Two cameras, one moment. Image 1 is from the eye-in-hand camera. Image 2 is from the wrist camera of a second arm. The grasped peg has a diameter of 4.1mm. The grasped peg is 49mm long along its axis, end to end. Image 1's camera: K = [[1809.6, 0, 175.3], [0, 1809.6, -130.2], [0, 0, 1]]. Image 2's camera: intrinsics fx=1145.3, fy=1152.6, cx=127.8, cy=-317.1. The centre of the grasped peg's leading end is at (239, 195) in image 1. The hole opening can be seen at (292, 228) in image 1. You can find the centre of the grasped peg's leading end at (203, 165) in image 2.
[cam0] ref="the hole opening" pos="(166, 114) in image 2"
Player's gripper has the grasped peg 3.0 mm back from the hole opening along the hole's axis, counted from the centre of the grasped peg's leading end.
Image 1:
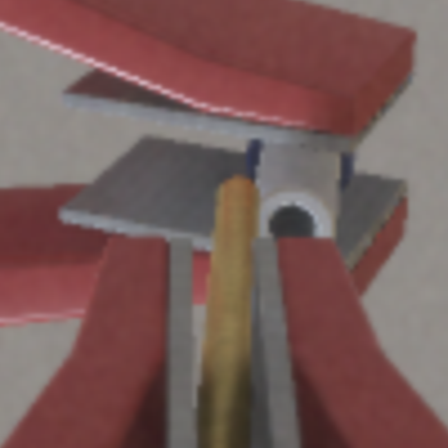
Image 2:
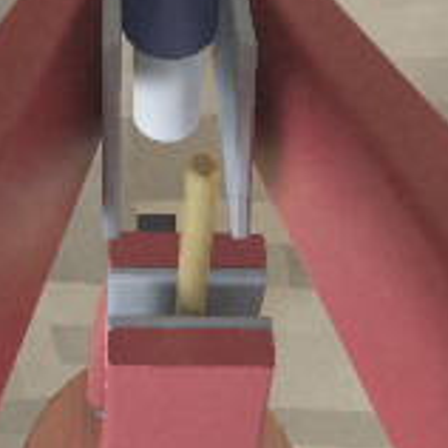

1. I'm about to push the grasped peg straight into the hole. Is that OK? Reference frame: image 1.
No. Tilt the grasped peg's back end 3° left, pivoting on its leading end. Shift the grasped peg 5.3 mm right and 3.8 mm farther from the camera. Then guide it straight in.
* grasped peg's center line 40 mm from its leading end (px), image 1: (222, 436)
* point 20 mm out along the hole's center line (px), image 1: (281, 330)
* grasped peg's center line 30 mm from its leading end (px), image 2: (191, 292)
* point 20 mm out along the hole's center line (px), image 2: (164, 211)
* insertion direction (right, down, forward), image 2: [0.00, -0.84, -0.54]
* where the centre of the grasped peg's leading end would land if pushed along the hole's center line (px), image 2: (204, 149)
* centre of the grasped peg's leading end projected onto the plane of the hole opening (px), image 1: (242, 182)
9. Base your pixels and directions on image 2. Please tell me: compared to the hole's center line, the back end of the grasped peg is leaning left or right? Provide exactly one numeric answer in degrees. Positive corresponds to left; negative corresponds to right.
1
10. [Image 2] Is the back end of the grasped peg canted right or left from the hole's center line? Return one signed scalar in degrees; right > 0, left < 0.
-1
